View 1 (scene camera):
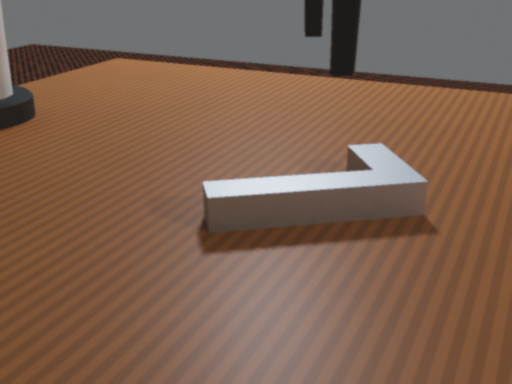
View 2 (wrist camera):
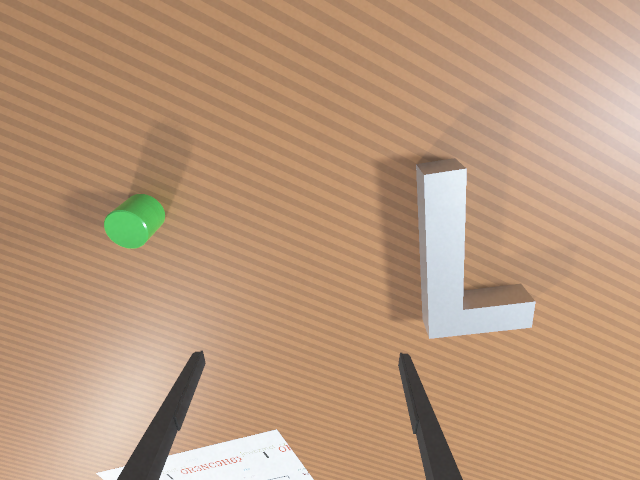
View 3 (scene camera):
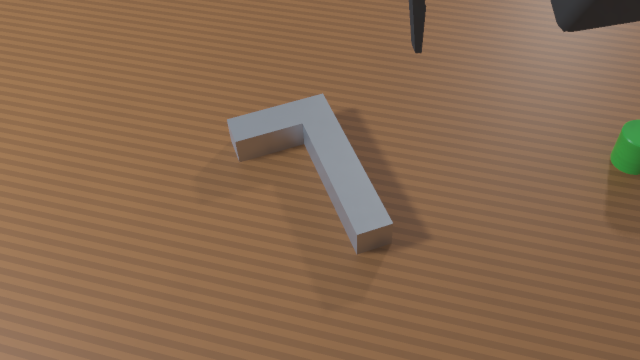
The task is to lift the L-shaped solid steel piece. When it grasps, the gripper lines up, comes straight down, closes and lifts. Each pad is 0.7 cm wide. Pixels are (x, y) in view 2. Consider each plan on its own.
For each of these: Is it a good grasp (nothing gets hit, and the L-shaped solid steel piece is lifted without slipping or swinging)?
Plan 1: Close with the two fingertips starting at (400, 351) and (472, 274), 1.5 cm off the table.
Yes.
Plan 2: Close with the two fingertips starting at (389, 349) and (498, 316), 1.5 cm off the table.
No.
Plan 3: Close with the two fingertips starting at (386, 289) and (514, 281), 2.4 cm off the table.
No.
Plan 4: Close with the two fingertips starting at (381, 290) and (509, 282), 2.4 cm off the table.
No.
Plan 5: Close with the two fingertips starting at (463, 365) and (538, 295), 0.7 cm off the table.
No.
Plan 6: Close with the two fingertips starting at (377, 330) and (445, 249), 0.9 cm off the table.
No.
